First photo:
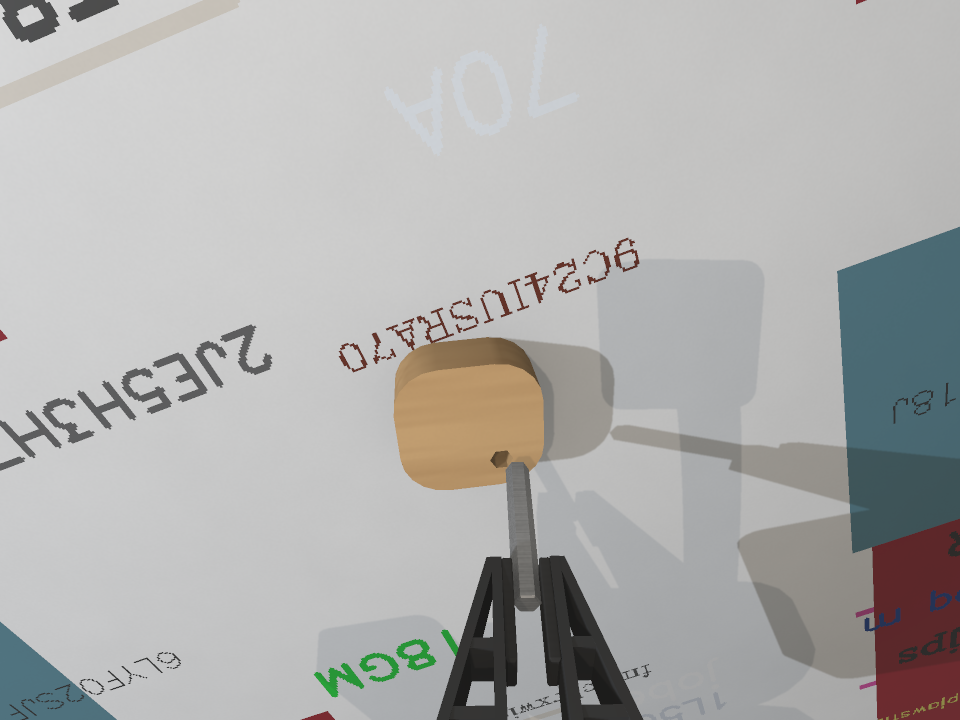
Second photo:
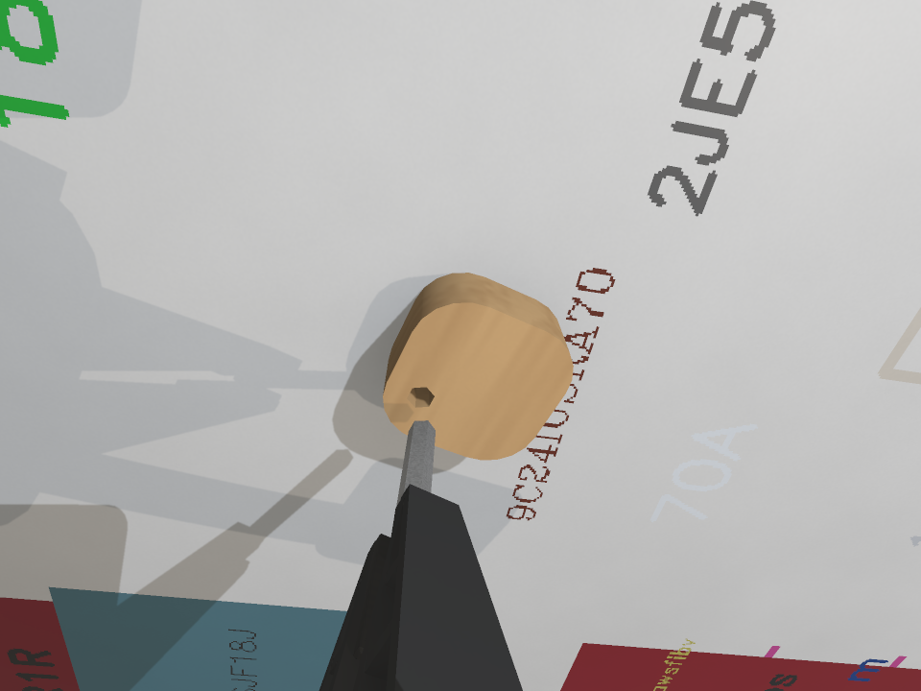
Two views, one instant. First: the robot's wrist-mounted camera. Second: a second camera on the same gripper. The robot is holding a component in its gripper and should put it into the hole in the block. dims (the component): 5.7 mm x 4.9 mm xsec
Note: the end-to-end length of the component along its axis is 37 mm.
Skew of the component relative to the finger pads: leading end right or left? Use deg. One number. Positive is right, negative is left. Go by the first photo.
0

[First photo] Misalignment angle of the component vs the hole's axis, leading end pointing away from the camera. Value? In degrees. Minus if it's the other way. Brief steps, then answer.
If it were straight, the component would be seen about 40° from end-on
It's seen about 44° from end-on
Its tail end leans 44 - 40 = 4° farther from the camera, so its leading end points closer to the camera
Final answer: -4

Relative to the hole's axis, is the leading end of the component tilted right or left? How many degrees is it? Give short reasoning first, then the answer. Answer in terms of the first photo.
Leading end at (517, 468)
30 mm back along its center line: (525, 572)
If it were straight, that would be at (540, 562)
The difference has a component of 17.8 px left
At about 4.96 px/mm, that's 17.8 / 4.96 = 3.6 mm
Its tail end leans asin(3.6 / 30) = 7° that way, so its leading end points right
Final answer: Right, 7°

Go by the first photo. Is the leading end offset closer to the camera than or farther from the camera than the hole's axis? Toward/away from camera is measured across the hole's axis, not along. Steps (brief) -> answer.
The first photo: leading end at (517, 468), hole at (501, 459)
The second photo: leading end at (422, 430), hole at (420, 397)
Let g be the gap along the axis, d the offset away from the first photo's camera, and s the offset to the right in the first photo
s ≈ 3.2 mm
In the first photo it looks 3.0 mm out along the axis: 0.62 g + 0.78 d - 0.01 s = 3.0
In the second photo it looks 0.7 mm across the axis (right is positive): -0.97 d - 0.22 s = 0.7
Solving: g = 6.7 mm, d = -1.4 mm
Final answer: Closer
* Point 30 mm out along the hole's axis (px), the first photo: (521, 546)
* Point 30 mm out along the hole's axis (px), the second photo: (414, 501)
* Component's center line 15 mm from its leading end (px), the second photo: (417, 473)
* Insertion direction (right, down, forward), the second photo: [-0.03, -0.51, 0.86]
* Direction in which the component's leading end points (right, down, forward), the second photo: [0.00, -0.39, 0.92]
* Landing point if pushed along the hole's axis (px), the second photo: (423, 410)
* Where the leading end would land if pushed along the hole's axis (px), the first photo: (512, 452)
